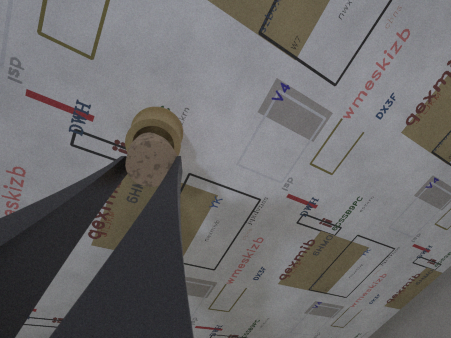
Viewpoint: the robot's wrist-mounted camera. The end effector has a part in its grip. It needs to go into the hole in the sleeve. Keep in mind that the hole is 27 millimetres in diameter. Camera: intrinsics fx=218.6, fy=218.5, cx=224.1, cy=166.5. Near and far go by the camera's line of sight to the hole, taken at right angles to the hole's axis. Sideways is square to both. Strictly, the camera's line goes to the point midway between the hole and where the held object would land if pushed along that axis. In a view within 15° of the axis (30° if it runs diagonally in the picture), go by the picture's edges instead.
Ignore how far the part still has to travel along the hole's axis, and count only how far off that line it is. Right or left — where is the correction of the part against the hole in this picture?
Right
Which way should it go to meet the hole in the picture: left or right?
Right
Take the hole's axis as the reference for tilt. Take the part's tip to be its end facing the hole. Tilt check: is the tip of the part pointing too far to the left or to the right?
left
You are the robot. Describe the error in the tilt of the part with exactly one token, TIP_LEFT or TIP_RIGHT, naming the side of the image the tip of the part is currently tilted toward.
TIP_LEFT
